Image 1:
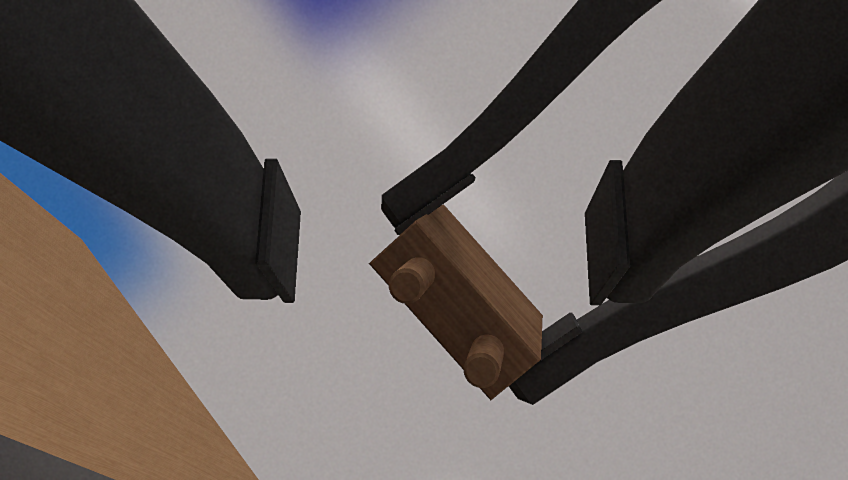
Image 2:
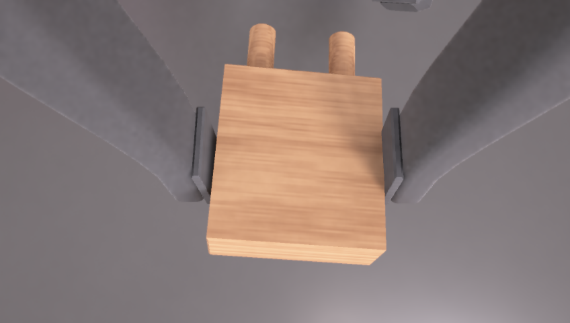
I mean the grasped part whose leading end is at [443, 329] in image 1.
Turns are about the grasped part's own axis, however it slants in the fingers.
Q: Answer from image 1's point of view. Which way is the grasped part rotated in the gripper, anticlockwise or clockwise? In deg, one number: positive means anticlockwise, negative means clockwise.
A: +6
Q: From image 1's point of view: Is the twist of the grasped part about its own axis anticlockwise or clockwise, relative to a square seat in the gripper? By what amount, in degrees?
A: anticlockwise, 6°
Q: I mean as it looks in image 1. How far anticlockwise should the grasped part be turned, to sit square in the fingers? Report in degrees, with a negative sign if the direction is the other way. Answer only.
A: -6
